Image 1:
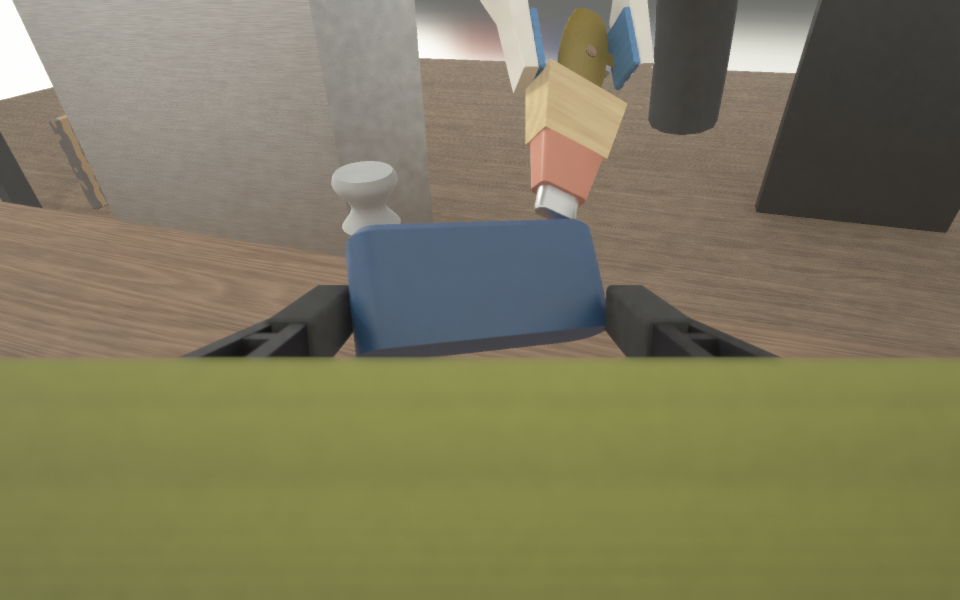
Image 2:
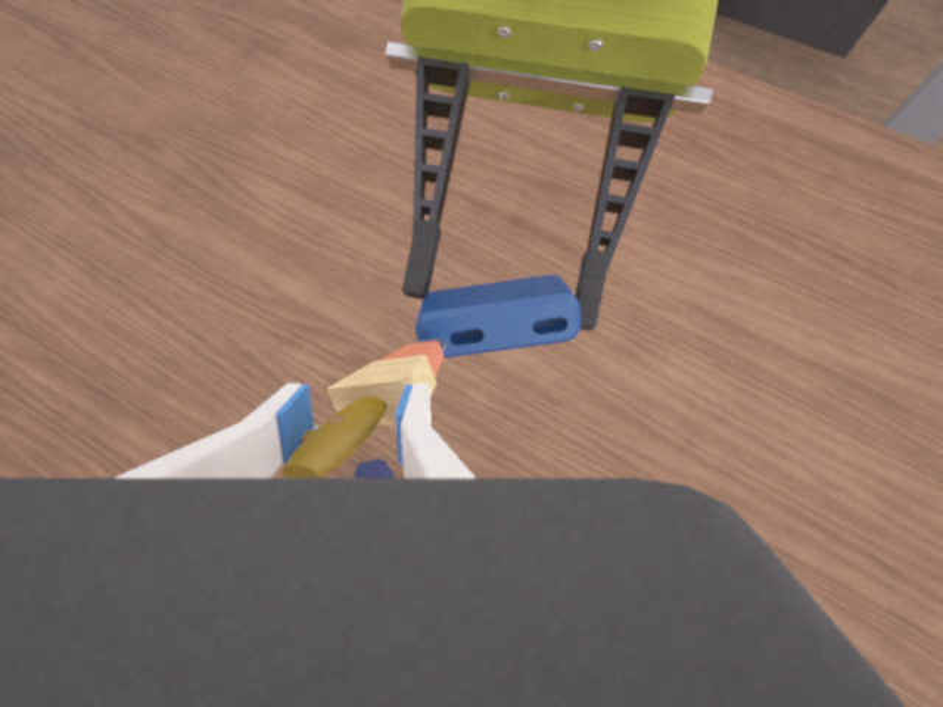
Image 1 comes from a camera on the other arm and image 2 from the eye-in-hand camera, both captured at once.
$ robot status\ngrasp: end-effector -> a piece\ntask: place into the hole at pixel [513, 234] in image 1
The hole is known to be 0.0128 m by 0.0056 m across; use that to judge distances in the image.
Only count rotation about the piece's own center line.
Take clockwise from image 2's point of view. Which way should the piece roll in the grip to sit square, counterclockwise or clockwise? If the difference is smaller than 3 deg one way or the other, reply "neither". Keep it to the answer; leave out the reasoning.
Clockwise
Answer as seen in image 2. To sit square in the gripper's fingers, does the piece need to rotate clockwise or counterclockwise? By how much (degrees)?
Clockwise, 18.3 deg
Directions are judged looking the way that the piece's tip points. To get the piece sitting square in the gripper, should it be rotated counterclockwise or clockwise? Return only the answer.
Clockwise
